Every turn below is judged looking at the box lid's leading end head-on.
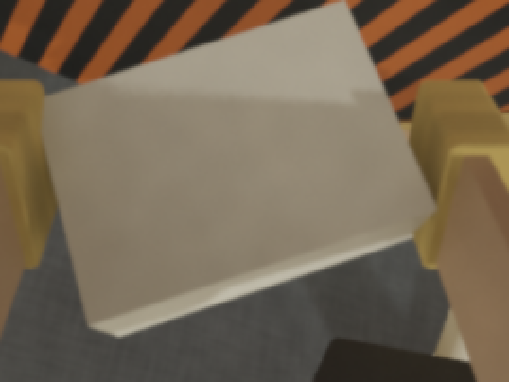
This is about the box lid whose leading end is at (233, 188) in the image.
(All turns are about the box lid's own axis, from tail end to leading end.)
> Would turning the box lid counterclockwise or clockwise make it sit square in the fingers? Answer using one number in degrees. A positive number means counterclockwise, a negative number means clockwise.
18

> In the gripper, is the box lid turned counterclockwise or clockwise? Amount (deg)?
Clockwise, 18°
